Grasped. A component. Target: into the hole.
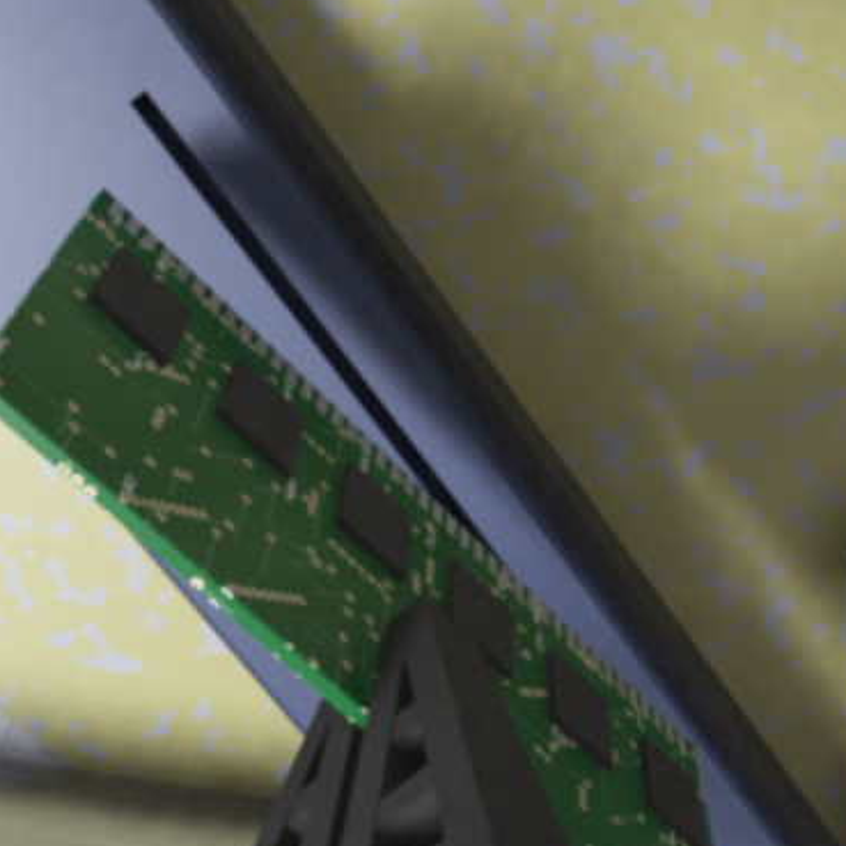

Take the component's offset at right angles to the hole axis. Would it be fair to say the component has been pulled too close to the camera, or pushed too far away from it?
pushed
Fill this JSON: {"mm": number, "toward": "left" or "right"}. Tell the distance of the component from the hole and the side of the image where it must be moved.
{"mm": 2.4, "toward": "left"}
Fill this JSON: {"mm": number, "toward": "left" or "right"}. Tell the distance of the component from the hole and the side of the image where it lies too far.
{"mm": 2.4, "toward": "right"}
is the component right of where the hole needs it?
yes
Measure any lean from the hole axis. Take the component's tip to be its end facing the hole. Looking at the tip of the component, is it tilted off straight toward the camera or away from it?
Toward
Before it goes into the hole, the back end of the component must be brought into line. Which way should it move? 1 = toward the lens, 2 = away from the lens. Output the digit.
1
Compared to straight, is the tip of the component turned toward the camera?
Yes
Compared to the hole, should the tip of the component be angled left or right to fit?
Left.
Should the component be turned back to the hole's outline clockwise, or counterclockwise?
clockwise
